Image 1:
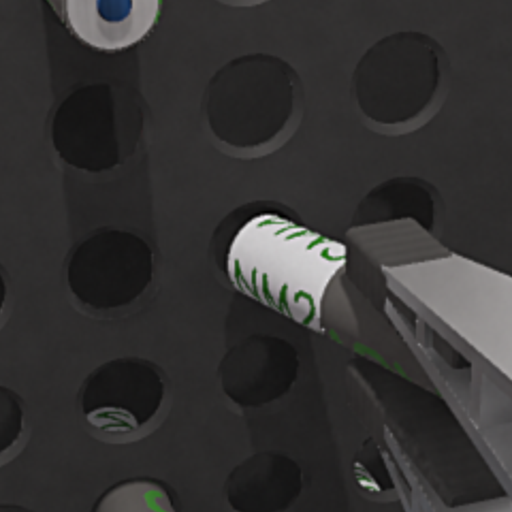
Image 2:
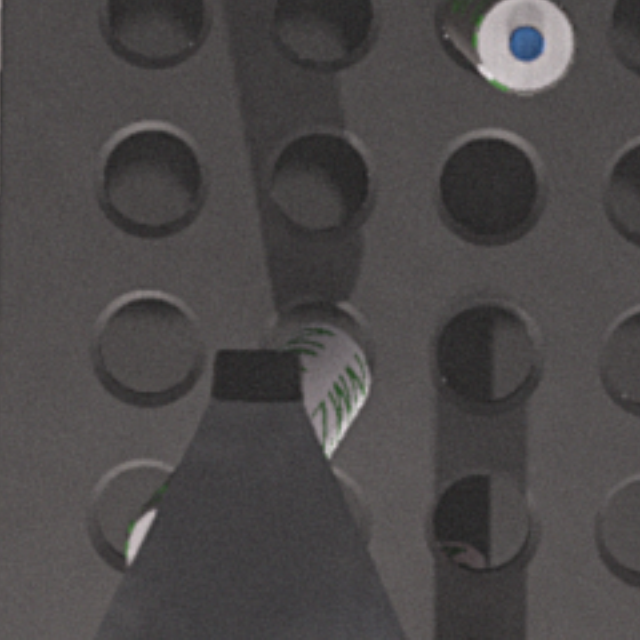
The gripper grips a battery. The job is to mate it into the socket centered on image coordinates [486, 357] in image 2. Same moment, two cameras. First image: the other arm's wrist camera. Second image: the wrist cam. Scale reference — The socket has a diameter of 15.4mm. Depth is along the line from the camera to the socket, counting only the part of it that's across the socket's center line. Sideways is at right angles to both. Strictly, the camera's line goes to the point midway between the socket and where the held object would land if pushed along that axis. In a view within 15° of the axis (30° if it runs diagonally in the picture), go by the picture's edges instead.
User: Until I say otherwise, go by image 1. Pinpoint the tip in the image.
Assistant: (259, 254)
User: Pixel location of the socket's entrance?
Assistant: (112, 273)
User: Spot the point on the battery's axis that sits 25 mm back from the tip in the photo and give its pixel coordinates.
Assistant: (363, 304)
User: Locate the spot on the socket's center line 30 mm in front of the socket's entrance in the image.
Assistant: (153, 359)
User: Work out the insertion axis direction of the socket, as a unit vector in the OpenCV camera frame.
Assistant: [-0.20, -0.40, 0.90]
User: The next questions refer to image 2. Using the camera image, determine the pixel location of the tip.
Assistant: (324, 369)
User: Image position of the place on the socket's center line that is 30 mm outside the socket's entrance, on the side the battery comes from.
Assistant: (531, 462)
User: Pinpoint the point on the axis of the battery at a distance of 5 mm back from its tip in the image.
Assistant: (313, 384)
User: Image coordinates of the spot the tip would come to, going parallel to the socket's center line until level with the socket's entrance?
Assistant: (323, 358)
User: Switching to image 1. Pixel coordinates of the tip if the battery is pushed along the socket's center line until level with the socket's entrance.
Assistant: (252, 245)
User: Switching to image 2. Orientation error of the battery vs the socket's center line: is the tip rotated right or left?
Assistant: right
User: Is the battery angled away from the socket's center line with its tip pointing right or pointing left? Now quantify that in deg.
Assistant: right, 21°
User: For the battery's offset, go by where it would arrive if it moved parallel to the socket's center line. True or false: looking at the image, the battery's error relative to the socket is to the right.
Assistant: False
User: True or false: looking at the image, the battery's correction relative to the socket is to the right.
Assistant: True
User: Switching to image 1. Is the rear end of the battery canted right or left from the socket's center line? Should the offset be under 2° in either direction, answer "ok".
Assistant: right
